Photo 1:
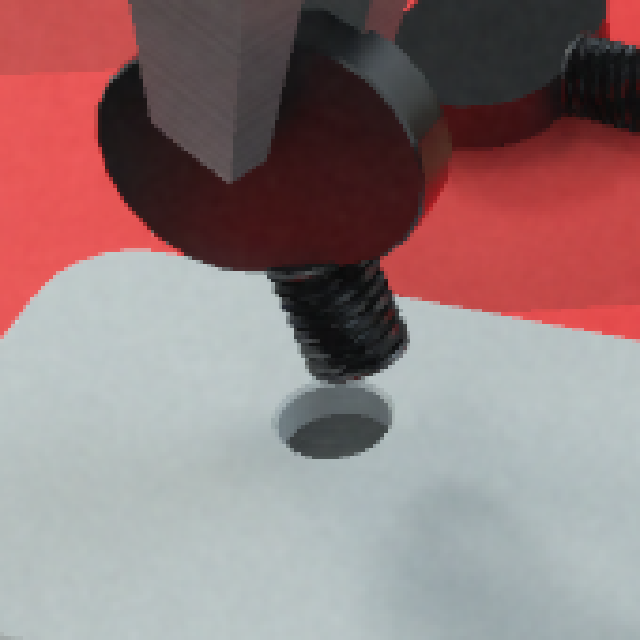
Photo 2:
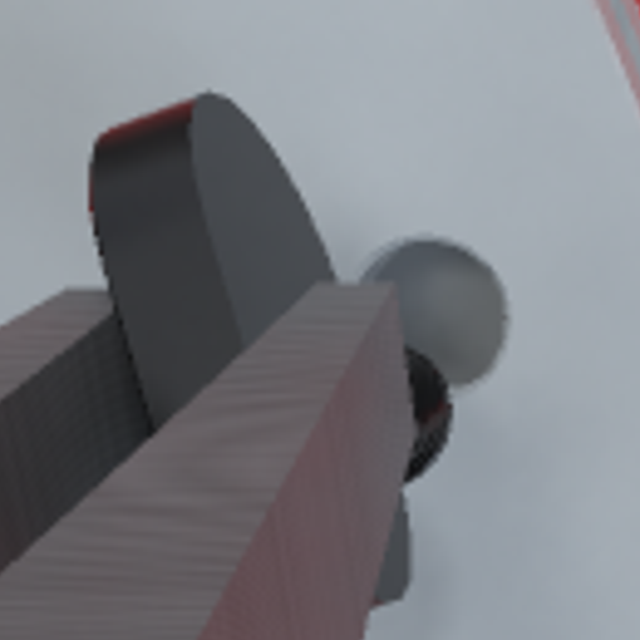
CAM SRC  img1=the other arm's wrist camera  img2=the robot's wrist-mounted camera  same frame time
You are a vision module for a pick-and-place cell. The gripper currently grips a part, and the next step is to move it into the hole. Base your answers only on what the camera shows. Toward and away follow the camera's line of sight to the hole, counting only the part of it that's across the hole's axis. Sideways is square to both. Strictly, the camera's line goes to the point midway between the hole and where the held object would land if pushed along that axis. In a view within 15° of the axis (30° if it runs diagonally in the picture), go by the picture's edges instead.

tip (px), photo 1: (360, 356)
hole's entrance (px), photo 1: (334, 417)
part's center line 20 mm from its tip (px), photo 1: (280, 163)
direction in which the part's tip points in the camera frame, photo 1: [0.22, 0.78, 0.58]
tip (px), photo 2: (379, 419)
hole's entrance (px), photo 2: (426, 319)
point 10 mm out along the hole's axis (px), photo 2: (379, 339)
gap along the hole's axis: 10.3 mm
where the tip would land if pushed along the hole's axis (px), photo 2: (427, 394)
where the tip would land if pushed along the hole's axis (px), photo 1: (374, 440)
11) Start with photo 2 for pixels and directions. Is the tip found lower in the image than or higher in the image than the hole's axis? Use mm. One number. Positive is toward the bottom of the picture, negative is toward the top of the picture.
4.7
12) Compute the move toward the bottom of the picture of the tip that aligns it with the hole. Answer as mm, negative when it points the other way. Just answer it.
-4.7
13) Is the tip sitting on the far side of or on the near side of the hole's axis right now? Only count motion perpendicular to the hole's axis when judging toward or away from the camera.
far side
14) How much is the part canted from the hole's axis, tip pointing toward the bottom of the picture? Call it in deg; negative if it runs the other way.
16
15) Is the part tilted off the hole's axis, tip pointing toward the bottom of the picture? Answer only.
yes
